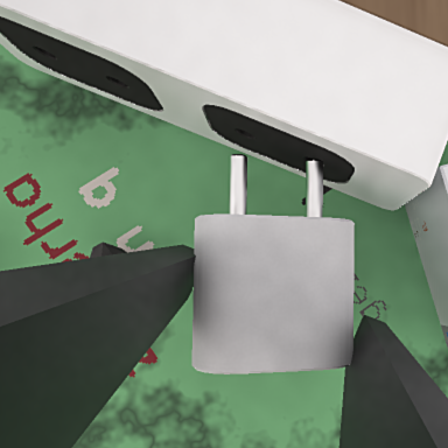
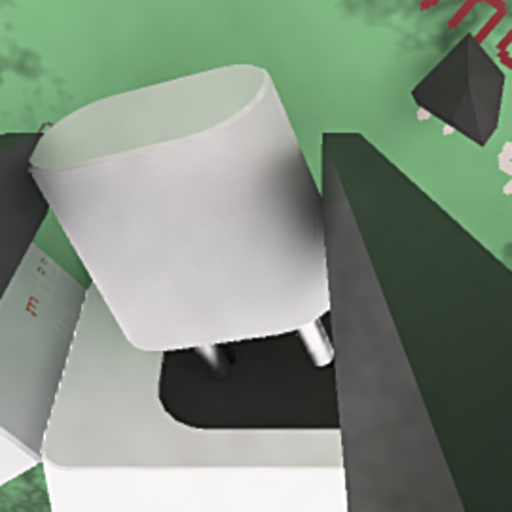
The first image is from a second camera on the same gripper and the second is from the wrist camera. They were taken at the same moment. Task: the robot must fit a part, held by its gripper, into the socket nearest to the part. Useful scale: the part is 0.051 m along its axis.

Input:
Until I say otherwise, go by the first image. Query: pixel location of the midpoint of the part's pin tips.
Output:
(277, 157)

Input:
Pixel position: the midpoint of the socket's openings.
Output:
(279, 148)

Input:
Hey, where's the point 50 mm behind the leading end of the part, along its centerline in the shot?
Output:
(274, 361)

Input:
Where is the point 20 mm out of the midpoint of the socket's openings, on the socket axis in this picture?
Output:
(250, 218)

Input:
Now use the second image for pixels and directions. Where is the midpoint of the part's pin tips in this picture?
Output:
(270, 365)

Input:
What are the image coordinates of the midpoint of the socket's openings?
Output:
(277, 354)

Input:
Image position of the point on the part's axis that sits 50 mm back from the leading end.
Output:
(146, 118)

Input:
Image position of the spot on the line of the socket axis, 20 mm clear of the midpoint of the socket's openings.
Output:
(276, 265)

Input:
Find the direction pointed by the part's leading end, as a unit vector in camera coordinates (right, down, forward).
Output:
[0.35, 0.85, 0.39]

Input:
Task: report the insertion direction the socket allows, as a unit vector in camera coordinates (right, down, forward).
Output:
[0.00, 0.89, 0.46]

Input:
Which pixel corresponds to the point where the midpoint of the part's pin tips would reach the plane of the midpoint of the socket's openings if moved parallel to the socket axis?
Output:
(270, 383)

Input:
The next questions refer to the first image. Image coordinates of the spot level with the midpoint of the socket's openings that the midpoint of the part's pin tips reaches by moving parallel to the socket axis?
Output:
(283, 142)

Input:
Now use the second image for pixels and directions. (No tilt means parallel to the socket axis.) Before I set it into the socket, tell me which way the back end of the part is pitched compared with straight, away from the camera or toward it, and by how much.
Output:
Away from the camera by 3.1°

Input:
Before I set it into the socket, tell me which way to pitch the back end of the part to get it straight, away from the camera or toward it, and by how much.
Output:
Toward the camera by 3.1°

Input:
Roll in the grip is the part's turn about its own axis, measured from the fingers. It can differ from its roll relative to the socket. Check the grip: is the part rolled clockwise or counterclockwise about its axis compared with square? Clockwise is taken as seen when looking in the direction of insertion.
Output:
Clockwise

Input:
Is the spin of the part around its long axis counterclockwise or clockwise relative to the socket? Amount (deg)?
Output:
Clockwise, 10.8°

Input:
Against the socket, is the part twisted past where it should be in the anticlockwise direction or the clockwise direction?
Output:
clockwise

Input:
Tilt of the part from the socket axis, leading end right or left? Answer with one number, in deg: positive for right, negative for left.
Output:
20.7

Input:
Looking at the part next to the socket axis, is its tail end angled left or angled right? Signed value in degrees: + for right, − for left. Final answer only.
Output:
-20.7

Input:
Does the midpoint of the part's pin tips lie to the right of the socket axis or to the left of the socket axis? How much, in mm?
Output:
Left, 1.2 mm

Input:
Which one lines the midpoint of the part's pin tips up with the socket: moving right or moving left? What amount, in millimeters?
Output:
Right, 1.2 mm

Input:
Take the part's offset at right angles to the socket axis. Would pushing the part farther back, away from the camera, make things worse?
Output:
No

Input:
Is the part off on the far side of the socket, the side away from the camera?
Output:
No

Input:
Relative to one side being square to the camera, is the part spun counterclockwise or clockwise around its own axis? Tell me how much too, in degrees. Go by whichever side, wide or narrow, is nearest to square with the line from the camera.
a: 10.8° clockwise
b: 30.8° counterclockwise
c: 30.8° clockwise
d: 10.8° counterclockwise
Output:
c

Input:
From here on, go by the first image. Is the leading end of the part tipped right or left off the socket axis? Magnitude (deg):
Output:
Left, 20.9°

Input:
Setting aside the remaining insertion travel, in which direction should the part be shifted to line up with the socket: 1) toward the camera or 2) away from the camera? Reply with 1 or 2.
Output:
2

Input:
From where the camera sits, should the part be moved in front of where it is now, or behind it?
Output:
behind
